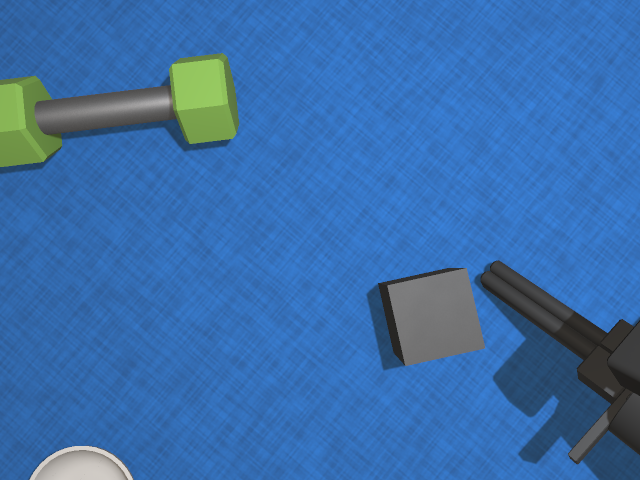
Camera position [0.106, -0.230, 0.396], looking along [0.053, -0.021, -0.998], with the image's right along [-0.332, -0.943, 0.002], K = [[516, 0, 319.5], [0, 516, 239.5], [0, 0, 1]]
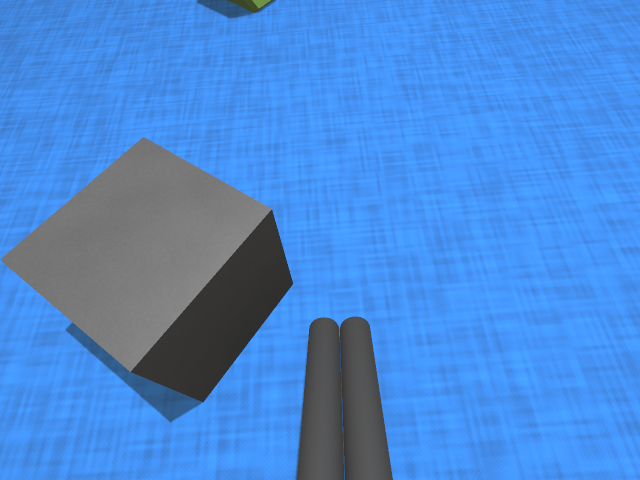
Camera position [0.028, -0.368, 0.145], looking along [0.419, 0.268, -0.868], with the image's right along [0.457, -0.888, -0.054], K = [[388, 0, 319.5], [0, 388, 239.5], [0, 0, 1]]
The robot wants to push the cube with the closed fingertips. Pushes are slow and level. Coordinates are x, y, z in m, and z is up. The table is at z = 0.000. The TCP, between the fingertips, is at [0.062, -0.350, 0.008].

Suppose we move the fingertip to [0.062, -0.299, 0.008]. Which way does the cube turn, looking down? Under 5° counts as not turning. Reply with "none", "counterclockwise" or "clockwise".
counterclockwise
